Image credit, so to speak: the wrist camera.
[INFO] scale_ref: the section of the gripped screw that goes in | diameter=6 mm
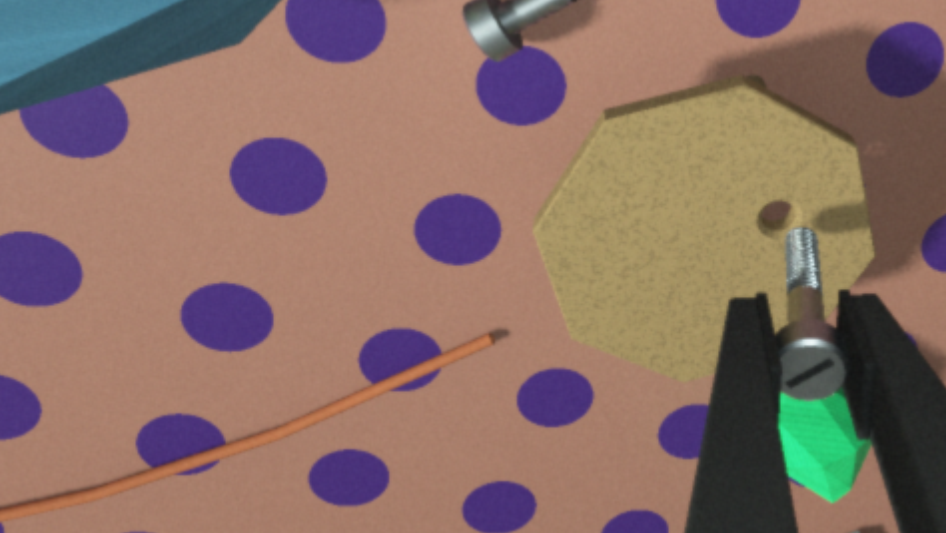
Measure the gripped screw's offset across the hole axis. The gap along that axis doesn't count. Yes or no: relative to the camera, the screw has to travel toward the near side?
Yes
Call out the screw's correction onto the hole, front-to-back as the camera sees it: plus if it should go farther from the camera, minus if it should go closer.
-2.5 mm
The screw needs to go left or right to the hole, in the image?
Left
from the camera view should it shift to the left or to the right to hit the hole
to the left
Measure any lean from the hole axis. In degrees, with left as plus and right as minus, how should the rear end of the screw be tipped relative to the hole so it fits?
-10°
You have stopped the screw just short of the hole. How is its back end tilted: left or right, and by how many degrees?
Left, 10°
